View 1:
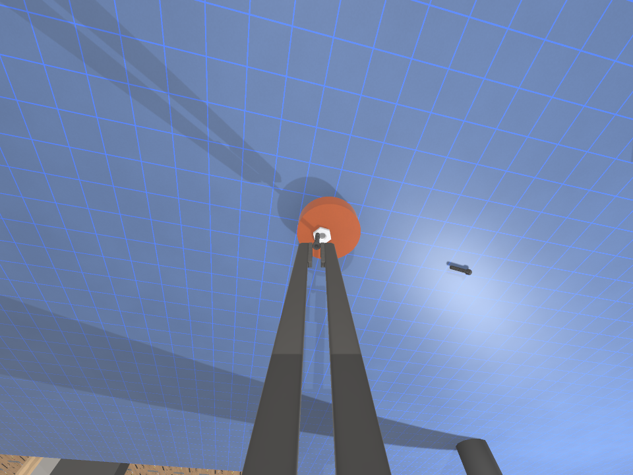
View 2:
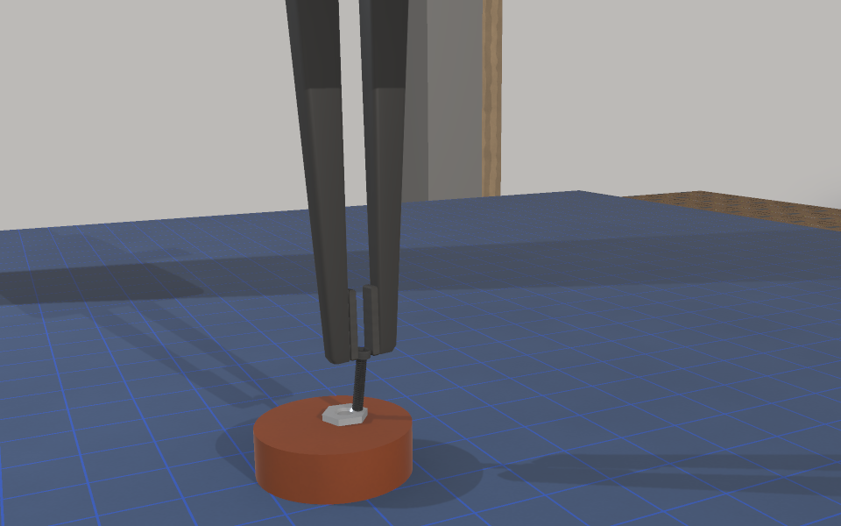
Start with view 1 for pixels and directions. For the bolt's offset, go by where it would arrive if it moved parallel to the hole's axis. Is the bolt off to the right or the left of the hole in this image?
The left
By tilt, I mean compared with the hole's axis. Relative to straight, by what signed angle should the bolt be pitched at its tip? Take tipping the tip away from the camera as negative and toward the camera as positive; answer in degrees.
+6°
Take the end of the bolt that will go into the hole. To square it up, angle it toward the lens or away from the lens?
Toward the lens
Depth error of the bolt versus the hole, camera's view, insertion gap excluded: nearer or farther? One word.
nearer
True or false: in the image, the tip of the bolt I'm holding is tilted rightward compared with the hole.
True
